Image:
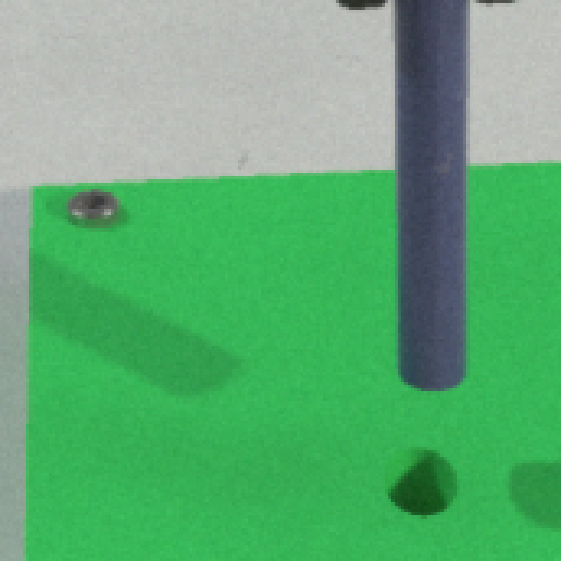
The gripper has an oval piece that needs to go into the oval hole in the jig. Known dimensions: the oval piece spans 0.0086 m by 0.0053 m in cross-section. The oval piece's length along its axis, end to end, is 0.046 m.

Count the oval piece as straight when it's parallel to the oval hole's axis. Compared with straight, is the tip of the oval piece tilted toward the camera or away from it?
The tip is tilted 10° toward the camera.
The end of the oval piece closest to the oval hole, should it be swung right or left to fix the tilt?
It should be swung left.
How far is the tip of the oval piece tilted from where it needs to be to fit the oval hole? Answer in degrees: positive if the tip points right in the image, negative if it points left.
+2°
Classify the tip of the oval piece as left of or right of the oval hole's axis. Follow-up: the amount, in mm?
right, 0.6 mm
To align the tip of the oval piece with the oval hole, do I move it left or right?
left
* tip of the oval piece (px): (432, 368)
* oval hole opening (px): (420, 481)
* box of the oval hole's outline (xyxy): [383, 448, 457, 516]
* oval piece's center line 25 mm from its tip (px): (431, 41)
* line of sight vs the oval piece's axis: 67 degrees
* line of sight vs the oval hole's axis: 54 degrees
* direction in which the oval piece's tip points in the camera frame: [0.07, 0.86, 0.51]
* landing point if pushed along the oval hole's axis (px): (429, 477)
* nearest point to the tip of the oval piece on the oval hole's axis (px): (423, 372)
